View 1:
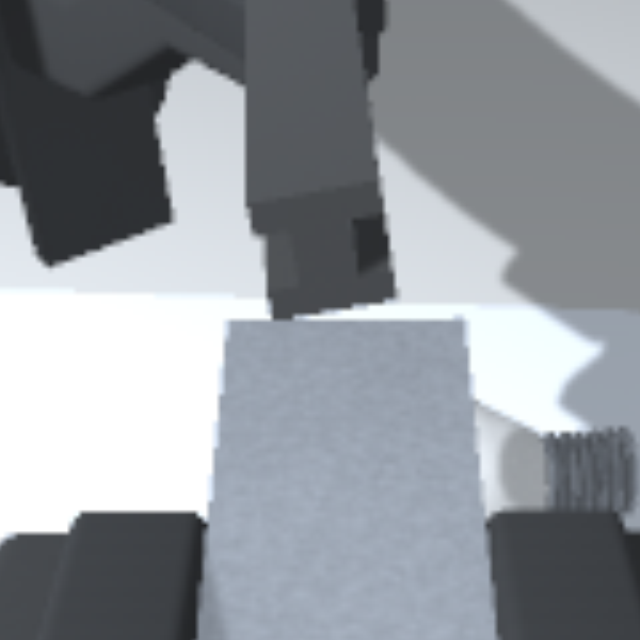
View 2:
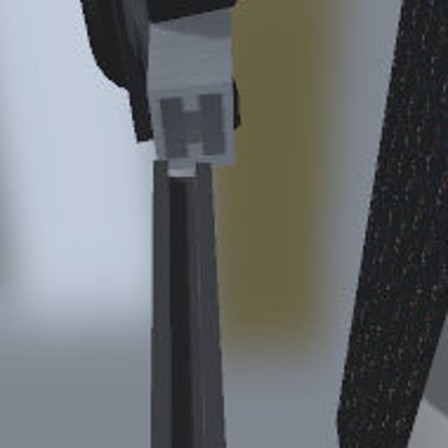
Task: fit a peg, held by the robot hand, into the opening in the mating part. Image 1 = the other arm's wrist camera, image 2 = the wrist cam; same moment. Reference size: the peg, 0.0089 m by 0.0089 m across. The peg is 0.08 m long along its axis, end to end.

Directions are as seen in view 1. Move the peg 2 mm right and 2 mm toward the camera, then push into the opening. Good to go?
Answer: Not yet. That move goes the wrong way. Tilt the peg's tail end 3 deg right, pivoting on its tip. Roll it 9 deg counterclockwise, as seen from its tail end. Shift the peg 2 mm right and 2 mm away from the camera. Then slide it straight in.
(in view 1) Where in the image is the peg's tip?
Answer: (323, 253)
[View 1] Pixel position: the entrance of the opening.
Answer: (346, 417)
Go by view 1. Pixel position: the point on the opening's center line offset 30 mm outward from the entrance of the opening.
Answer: (345, 178)
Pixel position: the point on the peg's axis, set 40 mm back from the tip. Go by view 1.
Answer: (306, 26)
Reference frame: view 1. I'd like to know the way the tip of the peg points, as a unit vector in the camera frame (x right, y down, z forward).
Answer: [0.03, 0.71, -0.70]
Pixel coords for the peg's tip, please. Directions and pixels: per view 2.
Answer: (180, 189)
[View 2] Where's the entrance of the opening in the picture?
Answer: (193, 129)
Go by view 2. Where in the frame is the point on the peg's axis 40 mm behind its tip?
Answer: (184, 387)
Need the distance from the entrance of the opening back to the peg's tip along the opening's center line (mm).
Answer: 16 mm
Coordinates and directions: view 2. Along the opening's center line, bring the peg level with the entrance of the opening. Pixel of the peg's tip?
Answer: (181, 121)
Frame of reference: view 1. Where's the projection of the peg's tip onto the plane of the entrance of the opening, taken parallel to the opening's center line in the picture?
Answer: (321, 393)
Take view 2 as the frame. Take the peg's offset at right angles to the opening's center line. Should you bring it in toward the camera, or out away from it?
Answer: Out away from it
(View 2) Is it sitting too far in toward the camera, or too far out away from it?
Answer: Too far in toward the camera
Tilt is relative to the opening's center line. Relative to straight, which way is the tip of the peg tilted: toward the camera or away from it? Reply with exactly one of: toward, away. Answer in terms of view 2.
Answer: away
